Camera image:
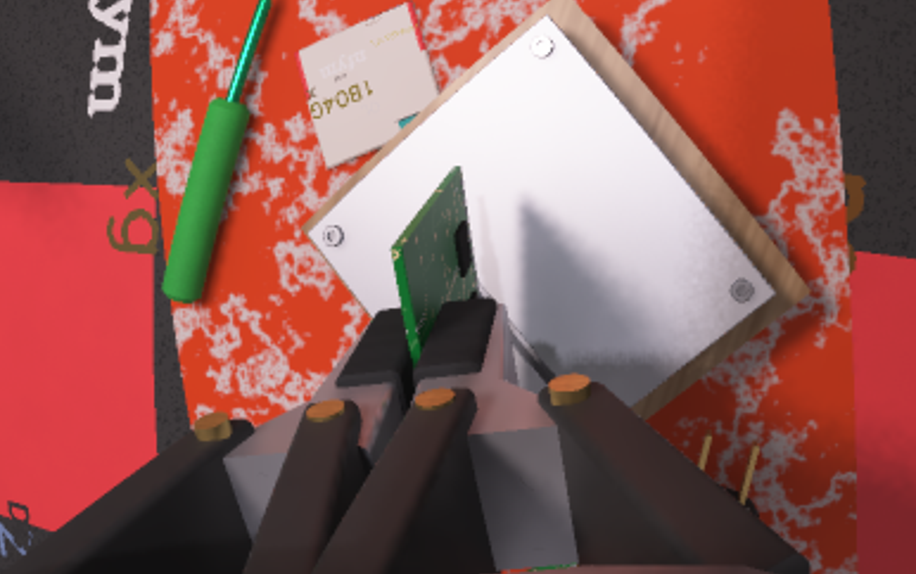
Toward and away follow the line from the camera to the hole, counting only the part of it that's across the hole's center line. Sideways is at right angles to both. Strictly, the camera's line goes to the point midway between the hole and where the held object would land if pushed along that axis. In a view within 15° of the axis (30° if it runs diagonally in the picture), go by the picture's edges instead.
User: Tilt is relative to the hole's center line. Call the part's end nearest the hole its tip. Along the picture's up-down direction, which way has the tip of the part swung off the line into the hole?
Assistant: Upward
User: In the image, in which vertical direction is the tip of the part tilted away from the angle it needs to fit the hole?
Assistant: Up
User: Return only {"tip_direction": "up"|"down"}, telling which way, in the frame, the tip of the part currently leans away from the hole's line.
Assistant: {"tip_direction": "up"}
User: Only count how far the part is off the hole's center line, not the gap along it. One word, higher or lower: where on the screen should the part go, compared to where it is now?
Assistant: lower
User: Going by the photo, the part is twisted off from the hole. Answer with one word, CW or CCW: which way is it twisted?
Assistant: CW
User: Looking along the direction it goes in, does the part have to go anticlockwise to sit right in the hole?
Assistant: Yes
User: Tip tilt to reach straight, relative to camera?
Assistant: 4° toward the camera.
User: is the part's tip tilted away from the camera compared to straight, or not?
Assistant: yes
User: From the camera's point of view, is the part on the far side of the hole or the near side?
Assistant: The near side
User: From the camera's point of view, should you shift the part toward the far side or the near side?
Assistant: The far side
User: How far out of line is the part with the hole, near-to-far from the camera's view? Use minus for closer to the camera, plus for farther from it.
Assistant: -4 mm
